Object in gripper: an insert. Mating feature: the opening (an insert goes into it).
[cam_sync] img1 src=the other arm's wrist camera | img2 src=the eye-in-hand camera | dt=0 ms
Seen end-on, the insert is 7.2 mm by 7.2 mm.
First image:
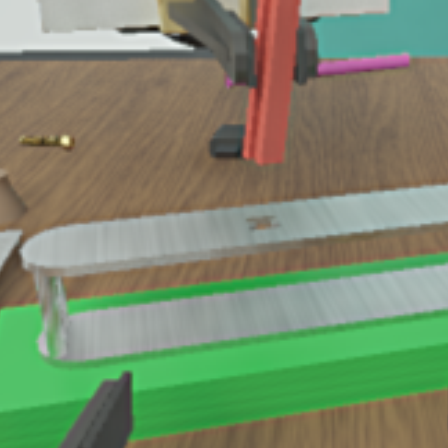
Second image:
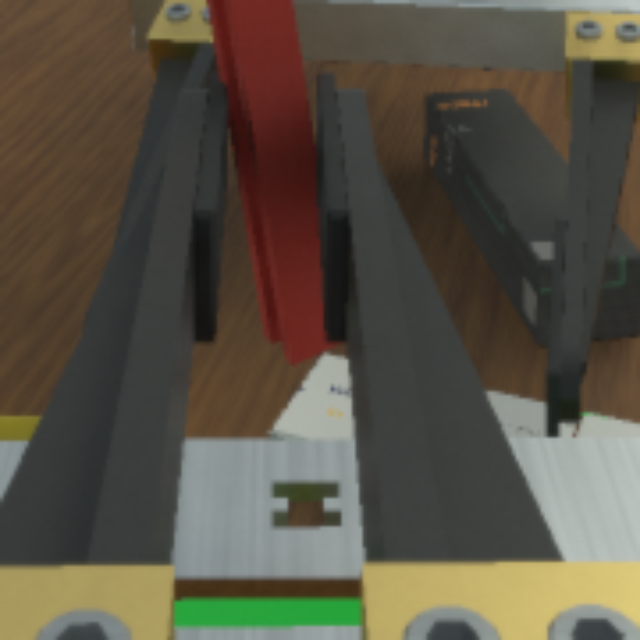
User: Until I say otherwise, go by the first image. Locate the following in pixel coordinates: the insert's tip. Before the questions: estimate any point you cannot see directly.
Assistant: (263, 160)
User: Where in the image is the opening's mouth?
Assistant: (263, 222)
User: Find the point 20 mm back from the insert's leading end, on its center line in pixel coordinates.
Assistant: (271, 81)
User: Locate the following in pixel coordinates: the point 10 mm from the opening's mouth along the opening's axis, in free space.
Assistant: (261, 187)
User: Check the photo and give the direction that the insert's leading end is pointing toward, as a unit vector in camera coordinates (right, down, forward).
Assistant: [-0.12, 0.94, 0.31]
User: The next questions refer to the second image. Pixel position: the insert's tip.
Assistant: (305, 340)
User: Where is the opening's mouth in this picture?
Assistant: (306, 503)
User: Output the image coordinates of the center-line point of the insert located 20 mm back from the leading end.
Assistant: (280, 188)
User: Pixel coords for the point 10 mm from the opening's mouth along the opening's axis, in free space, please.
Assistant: (307, 426)
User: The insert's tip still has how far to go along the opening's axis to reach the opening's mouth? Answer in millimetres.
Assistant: 19 mm
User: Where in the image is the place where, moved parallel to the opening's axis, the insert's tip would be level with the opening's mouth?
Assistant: (303, 484)
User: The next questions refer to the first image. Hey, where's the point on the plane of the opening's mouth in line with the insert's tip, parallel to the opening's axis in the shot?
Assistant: (266, 227)
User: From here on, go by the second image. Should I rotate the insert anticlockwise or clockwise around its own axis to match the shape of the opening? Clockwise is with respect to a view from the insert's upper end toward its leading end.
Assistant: Clockwise
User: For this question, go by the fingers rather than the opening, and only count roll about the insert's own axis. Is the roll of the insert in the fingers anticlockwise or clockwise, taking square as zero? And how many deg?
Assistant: 28 deg anticlockwise
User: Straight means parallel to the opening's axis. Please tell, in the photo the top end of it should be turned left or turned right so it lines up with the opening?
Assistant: right
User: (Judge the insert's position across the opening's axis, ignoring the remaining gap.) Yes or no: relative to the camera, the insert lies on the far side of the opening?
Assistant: Yes
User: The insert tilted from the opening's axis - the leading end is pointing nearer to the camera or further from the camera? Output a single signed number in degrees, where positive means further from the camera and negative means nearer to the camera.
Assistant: 4
